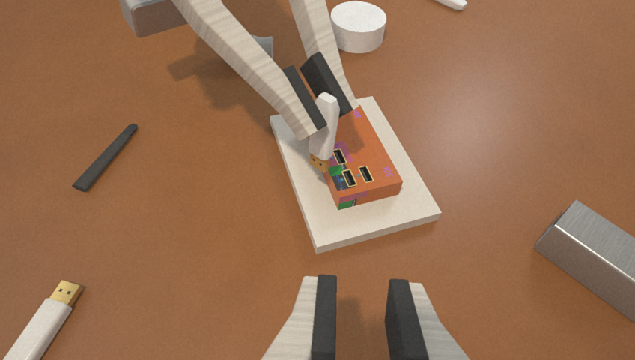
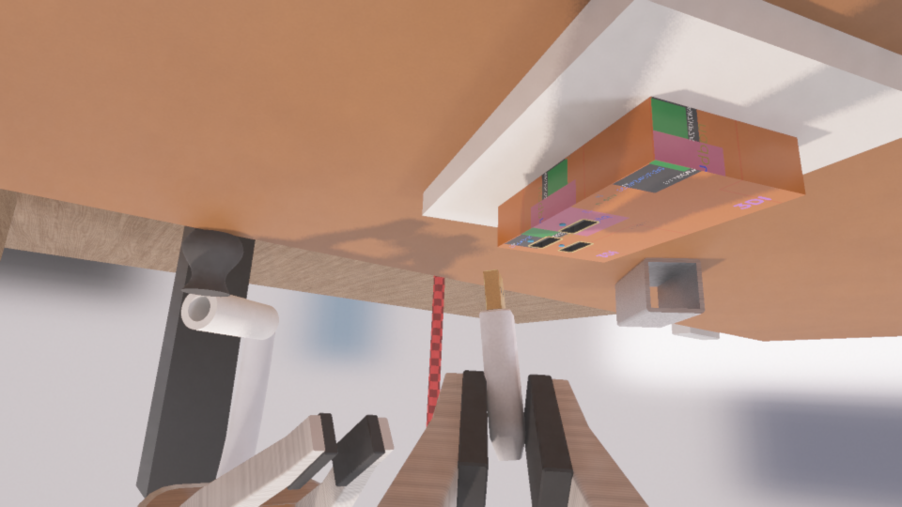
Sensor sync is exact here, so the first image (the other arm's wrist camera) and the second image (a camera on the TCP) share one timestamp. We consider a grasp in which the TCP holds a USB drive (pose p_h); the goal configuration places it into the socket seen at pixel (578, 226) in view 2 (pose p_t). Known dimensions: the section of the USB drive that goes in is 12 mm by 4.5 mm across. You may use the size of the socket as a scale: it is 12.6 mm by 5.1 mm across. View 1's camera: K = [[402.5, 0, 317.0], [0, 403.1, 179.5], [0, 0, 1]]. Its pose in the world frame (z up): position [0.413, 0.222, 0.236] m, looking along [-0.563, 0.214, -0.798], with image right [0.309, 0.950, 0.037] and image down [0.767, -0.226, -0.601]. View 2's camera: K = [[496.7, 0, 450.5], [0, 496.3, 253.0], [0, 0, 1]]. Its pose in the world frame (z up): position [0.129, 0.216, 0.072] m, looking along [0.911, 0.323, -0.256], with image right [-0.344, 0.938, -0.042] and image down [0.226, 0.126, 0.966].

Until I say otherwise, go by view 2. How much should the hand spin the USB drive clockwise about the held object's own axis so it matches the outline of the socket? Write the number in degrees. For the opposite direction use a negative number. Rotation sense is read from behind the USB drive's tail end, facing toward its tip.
+32
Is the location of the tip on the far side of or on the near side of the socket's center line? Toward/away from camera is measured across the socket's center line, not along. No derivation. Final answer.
far side
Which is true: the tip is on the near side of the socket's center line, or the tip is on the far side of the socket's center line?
far side
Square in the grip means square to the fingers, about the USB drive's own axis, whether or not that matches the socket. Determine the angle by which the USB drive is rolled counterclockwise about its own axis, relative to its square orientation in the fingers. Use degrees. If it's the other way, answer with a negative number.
+11
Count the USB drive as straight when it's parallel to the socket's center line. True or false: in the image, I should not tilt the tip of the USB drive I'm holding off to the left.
True
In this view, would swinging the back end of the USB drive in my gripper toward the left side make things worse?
No
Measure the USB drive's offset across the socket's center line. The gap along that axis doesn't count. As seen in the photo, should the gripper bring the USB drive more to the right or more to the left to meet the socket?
It should bring it more to the right.
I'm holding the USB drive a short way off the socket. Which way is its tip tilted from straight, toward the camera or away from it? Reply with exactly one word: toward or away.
away
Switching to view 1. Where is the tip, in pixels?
(318, 166)
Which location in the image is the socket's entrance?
(339, 156)
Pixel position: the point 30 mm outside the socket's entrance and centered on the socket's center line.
(343, 125)
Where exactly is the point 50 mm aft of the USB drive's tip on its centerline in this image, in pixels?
(327, 101)
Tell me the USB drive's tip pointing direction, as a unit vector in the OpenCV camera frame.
[-0.09, 0.68, 0.73]
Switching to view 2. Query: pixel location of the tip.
(493, 274)
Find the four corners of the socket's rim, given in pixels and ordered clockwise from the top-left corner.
(559, 231), (583, 219), (598, 221), (573, 233)
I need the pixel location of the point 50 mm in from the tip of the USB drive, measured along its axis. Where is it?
(509, 449)
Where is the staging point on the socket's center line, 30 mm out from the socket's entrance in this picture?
(580, 327)
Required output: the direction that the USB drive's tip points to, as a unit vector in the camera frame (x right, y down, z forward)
[-0.07, -0.95, 0.30]
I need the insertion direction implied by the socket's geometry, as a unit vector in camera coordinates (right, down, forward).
[0.04, -0.97, 0.26]
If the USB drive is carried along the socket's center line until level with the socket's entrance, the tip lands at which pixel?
(493, 230)
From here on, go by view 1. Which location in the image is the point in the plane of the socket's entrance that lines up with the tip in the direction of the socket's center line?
(317, 180)
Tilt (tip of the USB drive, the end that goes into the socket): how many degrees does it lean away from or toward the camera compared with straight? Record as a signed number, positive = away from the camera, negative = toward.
-6°
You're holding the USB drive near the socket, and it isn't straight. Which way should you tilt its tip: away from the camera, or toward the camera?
away
